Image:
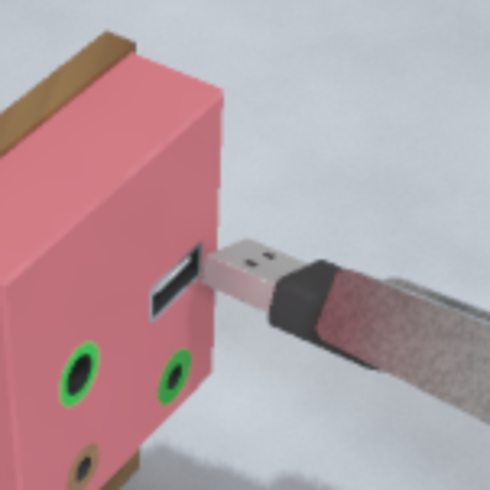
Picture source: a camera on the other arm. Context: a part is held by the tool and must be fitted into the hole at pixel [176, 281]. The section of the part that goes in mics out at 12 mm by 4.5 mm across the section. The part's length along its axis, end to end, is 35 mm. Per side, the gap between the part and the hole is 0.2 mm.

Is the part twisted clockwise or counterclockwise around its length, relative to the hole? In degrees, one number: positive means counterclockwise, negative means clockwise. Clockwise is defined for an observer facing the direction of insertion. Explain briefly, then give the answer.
Across its tip, its midline runs from [220, 274] to [226, 245]
Matched to the hole, that would run from [223, 272] to [224, 247]
So it's rolled about 19° clockwise
So: -19

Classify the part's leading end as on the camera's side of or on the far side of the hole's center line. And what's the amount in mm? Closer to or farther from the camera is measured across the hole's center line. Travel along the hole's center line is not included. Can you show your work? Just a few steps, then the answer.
Tip at [223, 259], hole at [176, 281]
Gap along the axis ≈ 2.6 mm
Pushed straight in, it lands at [208, 253]
Its miss has a component of 19.2 px away from the camera
Scale that way ≈ 2.92 px/mm
Offset = 19.2 / 2.92 = 6.6 mm
So: Far side, 6.6 mm

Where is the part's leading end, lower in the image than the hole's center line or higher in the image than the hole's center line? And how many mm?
Higher, 5.5 mm

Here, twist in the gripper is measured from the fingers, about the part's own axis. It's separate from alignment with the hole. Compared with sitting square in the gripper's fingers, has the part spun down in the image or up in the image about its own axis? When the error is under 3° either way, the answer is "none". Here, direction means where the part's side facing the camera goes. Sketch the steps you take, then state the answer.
Across its tip, its midline runs from [220, 274] to [226, 245]
Square in the fingers, that would run from [218, 274] to [229, 244]
So it's rolled about 17° down in the image
So: Down

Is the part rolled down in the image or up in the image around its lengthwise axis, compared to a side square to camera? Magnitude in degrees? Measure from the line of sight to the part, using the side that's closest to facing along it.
Down, 23°

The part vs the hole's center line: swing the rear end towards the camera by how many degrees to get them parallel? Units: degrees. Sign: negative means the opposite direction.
-1

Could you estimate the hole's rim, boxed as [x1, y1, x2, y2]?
[152, 245, 200, 318]

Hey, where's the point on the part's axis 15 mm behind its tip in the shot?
[311, 298]

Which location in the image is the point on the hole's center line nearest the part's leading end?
[191, 288]
